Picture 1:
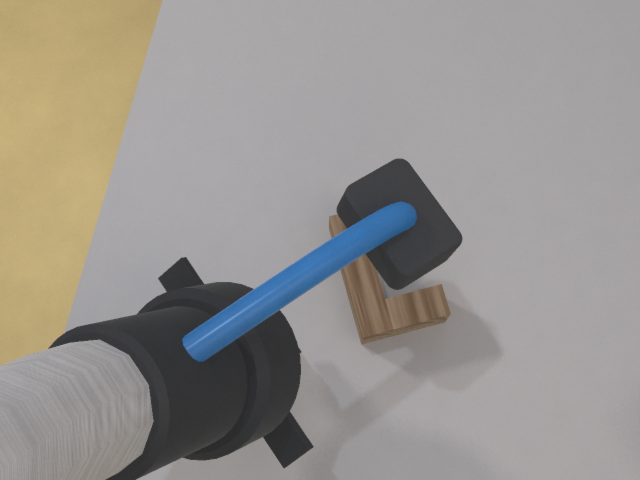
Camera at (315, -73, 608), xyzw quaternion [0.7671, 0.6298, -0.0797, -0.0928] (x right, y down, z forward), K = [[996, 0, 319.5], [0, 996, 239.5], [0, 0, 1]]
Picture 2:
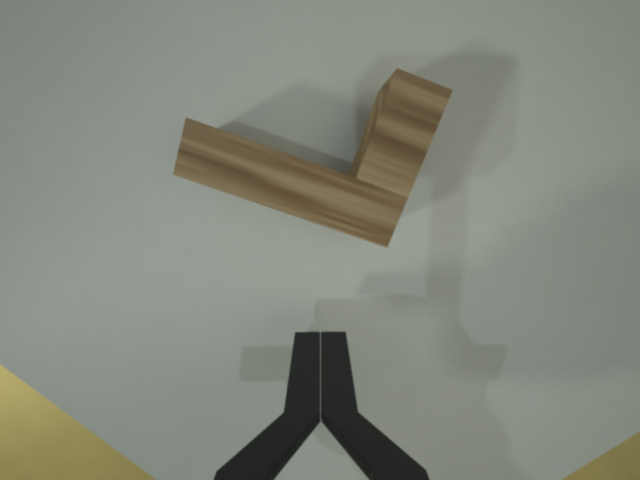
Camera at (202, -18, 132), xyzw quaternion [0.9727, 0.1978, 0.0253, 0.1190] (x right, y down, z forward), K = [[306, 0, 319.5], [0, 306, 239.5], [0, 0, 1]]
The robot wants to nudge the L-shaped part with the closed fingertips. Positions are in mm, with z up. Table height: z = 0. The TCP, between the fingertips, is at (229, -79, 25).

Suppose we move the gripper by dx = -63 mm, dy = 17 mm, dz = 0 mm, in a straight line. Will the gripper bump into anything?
No
